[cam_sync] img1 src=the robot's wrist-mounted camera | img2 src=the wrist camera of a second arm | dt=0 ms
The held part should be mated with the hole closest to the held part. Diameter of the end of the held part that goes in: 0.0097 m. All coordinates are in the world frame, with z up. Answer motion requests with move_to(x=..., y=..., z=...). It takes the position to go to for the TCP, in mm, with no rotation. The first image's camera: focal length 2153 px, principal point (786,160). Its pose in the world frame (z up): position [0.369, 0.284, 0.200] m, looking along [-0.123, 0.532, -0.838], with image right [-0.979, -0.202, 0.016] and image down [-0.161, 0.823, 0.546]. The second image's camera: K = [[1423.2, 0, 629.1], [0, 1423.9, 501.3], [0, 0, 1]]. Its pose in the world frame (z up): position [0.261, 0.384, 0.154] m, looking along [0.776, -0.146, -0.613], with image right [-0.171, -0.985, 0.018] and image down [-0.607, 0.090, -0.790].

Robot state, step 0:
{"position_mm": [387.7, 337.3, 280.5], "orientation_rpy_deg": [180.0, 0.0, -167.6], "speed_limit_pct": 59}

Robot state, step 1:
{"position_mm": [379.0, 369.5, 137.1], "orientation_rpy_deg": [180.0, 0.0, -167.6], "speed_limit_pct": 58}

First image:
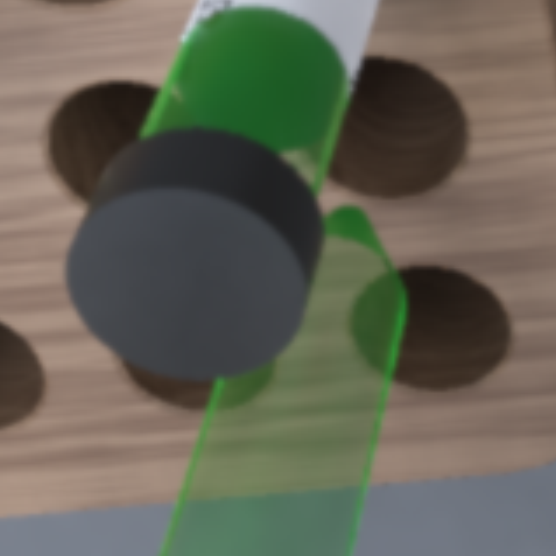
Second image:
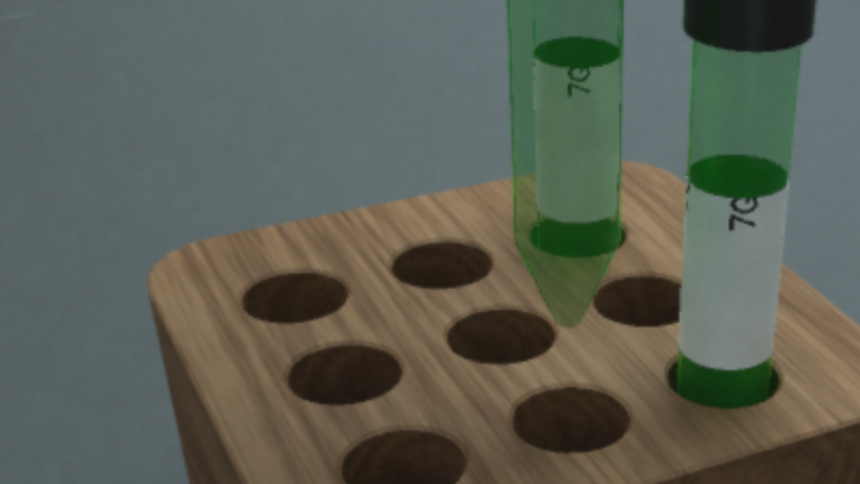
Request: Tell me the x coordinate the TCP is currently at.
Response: 379.0

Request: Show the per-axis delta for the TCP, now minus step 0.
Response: [-8.7, 32.2, -143.4]
